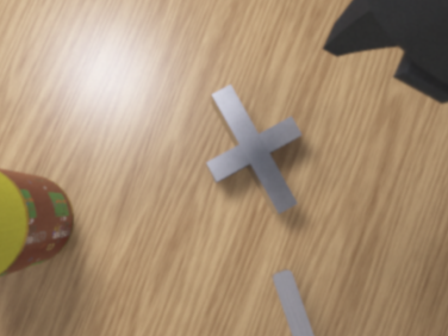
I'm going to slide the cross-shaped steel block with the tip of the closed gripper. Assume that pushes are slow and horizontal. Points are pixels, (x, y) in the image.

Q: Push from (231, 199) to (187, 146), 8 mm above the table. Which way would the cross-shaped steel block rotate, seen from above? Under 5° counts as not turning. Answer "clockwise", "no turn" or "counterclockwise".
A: clockwise
